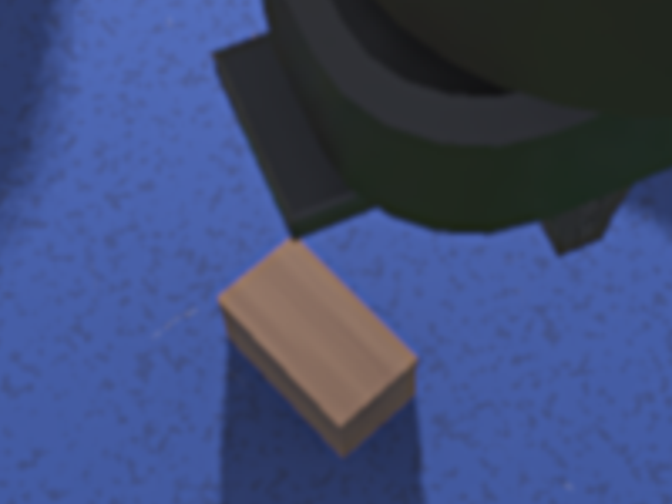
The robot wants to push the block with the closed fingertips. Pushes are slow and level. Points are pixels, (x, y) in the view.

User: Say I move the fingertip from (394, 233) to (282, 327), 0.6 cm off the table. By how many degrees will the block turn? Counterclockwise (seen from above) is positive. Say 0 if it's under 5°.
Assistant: 44
